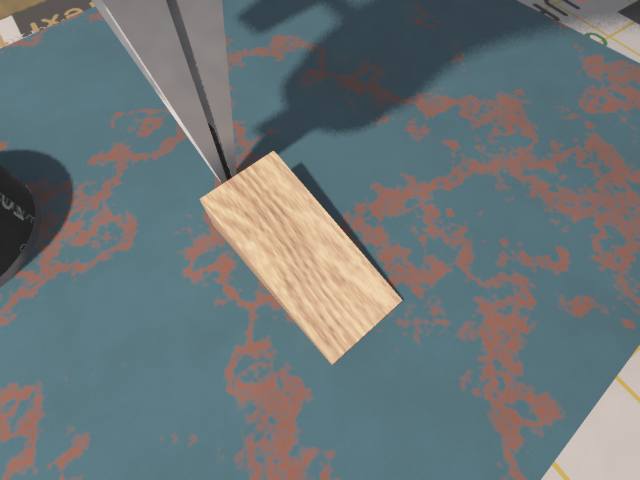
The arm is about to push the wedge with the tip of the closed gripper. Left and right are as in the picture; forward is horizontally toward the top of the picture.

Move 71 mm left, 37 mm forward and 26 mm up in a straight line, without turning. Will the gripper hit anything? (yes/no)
no
